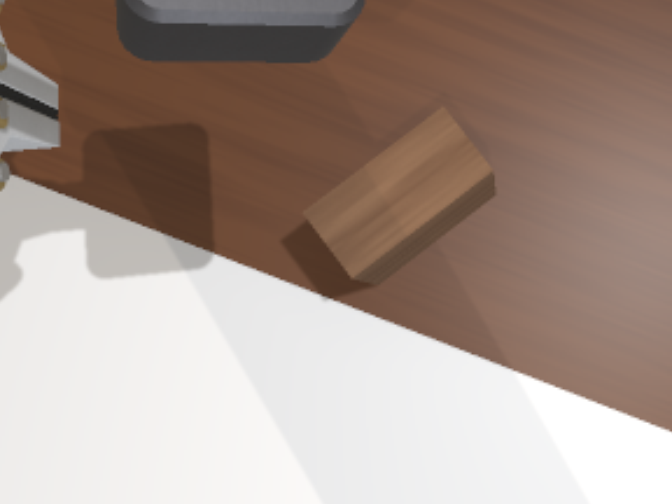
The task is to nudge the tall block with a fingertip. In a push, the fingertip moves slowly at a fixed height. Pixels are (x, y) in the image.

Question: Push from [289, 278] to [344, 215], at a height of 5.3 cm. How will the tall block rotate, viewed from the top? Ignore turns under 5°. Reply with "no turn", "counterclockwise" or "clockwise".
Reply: clockwise
